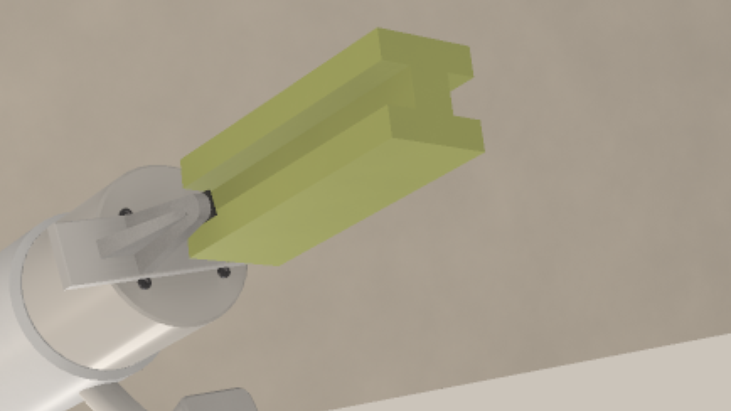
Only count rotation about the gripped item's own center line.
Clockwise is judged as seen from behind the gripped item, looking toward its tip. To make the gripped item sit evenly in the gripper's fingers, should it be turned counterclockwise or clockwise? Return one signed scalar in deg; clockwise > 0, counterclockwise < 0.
11
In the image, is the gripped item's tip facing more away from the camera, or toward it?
toward
